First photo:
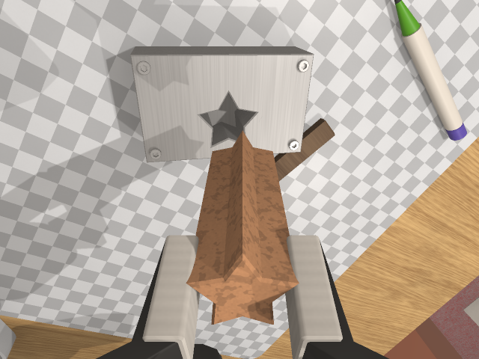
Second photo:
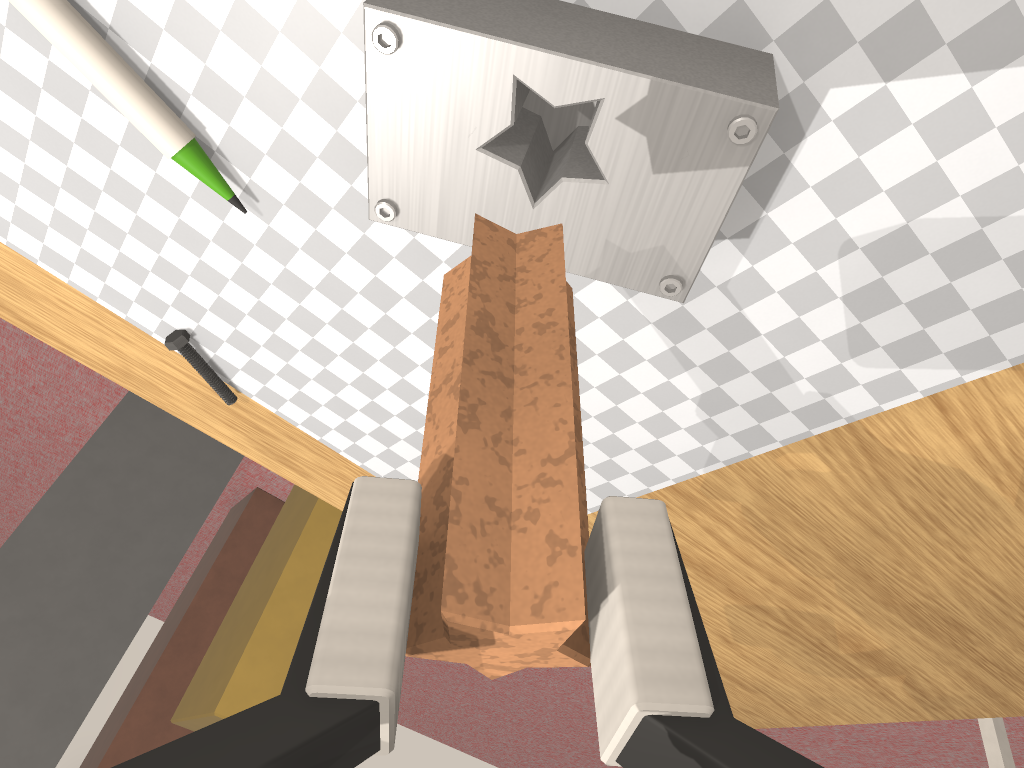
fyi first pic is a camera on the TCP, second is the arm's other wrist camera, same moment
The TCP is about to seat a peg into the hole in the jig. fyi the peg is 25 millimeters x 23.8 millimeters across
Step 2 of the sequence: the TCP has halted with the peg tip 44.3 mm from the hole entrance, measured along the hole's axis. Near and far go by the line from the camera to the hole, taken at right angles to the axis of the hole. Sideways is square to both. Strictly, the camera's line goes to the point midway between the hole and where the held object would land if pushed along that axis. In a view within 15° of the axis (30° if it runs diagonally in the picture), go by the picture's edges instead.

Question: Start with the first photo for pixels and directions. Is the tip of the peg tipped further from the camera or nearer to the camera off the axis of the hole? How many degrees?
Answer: 5.1 degrees further
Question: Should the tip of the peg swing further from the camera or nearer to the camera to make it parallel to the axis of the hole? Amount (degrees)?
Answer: 5.1 degrees nearer
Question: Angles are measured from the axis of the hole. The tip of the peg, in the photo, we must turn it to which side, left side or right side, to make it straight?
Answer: left
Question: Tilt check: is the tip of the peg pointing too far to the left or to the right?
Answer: right
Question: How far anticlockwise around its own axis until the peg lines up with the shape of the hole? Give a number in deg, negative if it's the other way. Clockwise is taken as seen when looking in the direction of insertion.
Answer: -1.4
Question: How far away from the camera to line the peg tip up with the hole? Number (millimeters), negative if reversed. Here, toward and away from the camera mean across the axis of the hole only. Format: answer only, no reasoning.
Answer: 1
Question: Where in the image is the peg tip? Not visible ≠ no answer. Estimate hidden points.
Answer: x=242, y=159
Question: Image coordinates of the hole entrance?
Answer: x=228, y=123
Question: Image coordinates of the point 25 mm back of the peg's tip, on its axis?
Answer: x=242, y=190
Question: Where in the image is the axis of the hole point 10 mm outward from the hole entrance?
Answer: x=231, y=129
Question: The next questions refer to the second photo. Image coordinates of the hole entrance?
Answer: x=546, y=146
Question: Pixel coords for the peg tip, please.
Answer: x=511, y=263
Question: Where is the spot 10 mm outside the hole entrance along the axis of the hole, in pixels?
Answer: x=538, y=168
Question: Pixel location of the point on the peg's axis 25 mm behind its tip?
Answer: x=509, y=362
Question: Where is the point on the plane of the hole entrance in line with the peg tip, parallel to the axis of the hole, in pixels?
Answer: x=552, y=147
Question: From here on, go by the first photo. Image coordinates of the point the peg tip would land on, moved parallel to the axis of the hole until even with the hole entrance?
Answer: x=225, y=123
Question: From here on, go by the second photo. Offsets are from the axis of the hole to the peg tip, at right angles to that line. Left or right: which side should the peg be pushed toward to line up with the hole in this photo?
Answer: left
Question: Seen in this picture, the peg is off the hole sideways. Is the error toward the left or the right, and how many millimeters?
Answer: Toward the right, 1 mm
